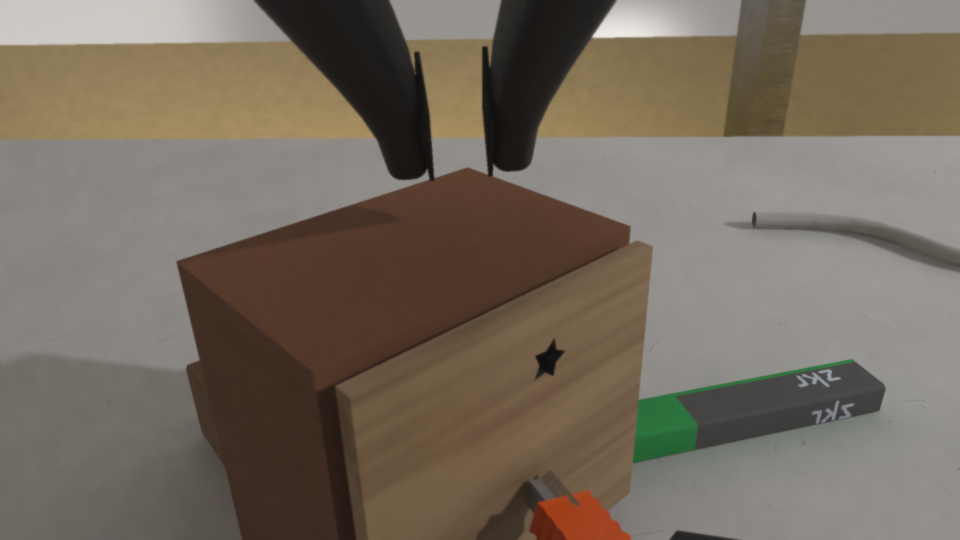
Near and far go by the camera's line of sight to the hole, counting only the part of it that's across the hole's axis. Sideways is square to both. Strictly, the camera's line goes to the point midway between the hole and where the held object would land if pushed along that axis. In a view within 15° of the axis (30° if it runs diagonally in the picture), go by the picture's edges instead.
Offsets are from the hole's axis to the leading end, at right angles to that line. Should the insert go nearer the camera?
Yes
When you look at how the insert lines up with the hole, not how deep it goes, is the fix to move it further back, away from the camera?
No
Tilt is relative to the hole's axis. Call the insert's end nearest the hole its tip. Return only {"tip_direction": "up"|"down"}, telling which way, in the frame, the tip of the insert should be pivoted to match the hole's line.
{"tip_direction": "down"}
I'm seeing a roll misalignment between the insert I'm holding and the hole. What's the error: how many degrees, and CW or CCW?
13° CW
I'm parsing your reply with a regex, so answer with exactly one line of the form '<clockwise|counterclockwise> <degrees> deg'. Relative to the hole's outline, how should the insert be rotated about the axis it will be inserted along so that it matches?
counterclockwise 13 deg
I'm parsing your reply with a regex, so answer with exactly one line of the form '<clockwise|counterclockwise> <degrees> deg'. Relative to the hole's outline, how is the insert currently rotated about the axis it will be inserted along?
clockwise 13 deg
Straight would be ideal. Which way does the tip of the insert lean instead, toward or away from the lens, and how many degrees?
Away from the lens, 7°
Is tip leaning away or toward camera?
away
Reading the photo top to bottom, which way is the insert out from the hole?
Toward the bottom
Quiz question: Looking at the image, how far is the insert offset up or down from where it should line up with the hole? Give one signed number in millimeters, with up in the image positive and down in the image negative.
-20.2 mm
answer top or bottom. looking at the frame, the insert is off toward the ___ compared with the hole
bottom
